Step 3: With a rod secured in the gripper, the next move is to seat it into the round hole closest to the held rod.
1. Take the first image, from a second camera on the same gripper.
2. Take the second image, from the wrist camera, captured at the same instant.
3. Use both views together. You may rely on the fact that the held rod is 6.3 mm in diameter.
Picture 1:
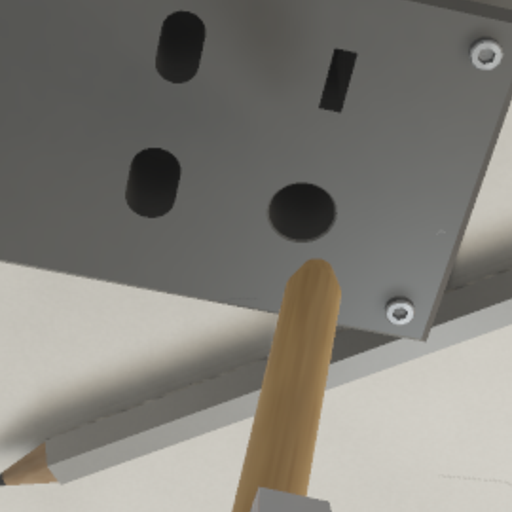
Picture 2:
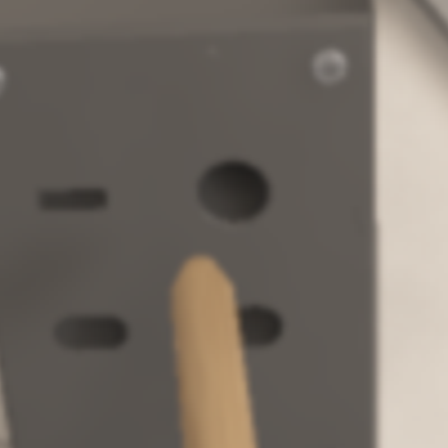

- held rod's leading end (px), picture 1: x=317, y=270
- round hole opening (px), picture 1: x=301, y=212
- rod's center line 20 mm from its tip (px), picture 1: x=292, y=395
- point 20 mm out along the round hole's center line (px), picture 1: x=303, y=303
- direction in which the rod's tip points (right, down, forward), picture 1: [0.15, -0.53, 0.84]
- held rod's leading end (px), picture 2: x=199, y=270
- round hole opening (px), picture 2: x=233, y=193
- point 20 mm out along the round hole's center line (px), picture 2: x=228, y=289
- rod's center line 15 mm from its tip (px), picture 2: x=210, y=371
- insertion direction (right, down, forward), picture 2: [0.00, -0.46, 0.89]
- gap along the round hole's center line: 18 mm
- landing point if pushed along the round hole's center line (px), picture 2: x=206, y=187
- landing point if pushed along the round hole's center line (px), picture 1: x=314, y=194

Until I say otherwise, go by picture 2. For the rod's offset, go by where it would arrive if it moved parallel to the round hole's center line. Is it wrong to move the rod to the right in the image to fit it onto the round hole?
No

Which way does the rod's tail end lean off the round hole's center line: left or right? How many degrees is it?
right, 7°

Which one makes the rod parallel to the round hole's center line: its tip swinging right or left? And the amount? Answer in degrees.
right, 7°

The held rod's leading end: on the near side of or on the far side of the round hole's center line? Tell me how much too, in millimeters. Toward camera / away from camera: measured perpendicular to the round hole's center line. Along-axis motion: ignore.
near side, 1 mm

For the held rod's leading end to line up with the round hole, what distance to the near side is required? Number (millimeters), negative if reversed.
-1

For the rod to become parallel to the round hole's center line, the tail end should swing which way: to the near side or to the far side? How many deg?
near side, 6°

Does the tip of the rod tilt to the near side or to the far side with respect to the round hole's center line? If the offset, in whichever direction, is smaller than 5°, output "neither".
near side
